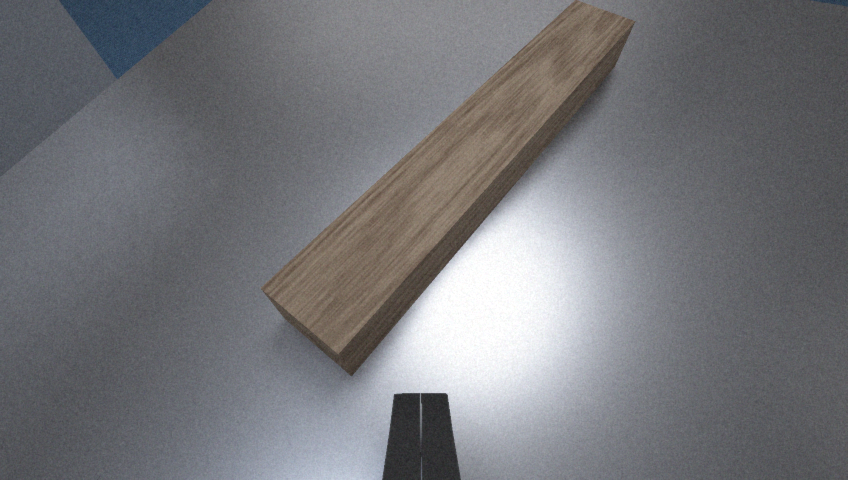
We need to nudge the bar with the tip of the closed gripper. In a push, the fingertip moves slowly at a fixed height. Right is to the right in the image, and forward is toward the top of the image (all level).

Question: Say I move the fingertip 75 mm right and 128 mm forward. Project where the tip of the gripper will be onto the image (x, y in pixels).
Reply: [606, 67]

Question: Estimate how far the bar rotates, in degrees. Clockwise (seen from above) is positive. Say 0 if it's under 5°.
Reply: 0

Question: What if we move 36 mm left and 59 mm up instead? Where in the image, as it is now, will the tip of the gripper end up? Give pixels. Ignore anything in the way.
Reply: [87, 301]

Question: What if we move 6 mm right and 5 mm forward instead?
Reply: [444, 382]

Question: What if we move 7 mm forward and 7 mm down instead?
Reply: [420, 378]

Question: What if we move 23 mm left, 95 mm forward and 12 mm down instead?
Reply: [362, 147]
